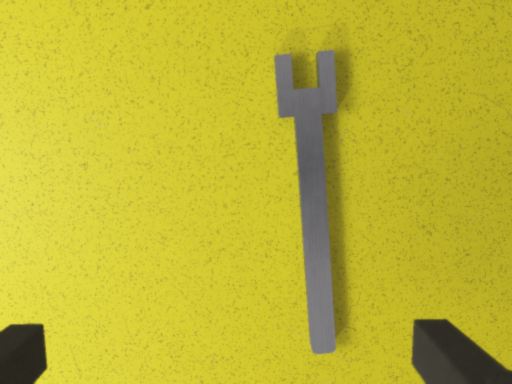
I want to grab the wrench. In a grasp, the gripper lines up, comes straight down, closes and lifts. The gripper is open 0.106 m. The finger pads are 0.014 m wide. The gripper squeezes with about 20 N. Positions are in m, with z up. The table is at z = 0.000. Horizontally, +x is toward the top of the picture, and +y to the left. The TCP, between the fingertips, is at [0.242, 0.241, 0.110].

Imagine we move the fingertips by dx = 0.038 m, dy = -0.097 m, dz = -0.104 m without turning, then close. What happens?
A finger hits the wrench on the way in.
